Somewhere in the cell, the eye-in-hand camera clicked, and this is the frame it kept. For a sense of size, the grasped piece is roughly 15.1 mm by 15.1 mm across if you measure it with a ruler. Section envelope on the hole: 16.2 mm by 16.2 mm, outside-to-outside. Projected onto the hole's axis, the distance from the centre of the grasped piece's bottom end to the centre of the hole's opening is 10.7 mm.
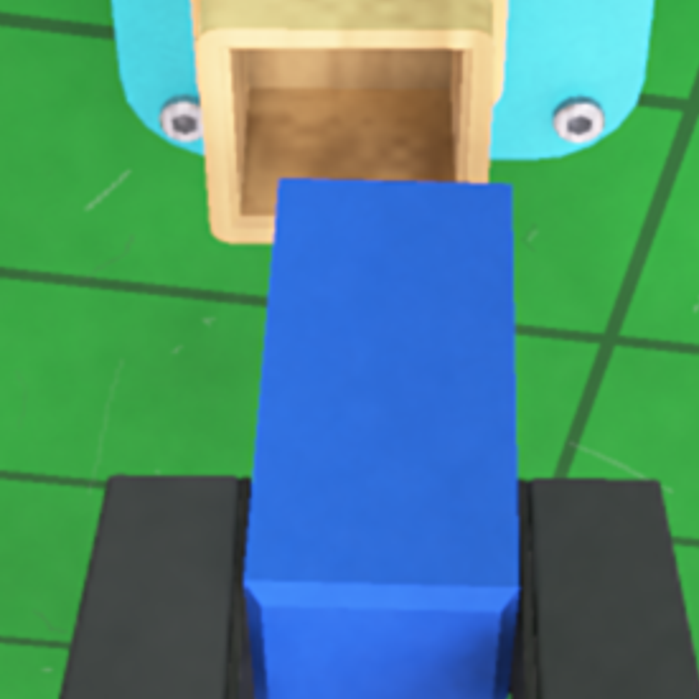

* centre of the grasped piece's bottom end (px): [394, 246]
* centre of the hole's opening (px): [347, 141]
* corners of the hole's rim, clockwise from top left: [228, 54], [463, 54], [456, 222], [239, 222]
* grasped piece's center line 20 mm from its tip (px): [386, 492]
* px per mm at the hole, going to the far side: 10.3
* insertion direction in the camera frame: [-0.01, -0.70, 0.71]
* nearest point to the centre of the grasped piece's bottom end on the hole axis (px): [345, 247]
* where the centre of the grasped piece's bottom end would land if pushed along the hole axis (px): [393, 140]
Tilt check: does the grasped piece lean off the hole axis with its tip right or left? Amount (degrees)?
2° right
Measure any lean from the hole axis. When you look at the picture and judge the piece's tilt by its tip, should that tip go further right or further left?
The tip should go further left.
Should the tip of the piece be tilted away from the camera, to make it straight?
Yes
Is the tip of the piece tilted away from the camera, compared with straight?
No
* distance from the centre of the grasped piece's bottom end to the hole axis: 3 mm
